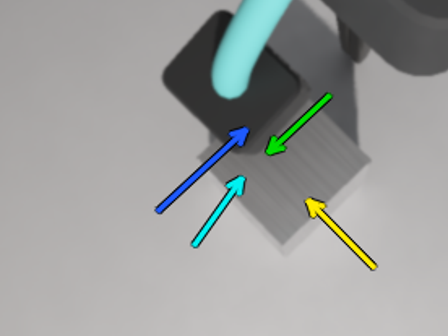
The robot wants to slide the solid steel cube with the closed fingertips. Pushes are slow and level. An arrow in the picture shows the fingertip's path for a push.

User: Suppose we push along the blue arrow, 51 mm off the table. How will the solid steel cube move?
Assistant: It slides, and turns clockwise by about 30° (seen from above).
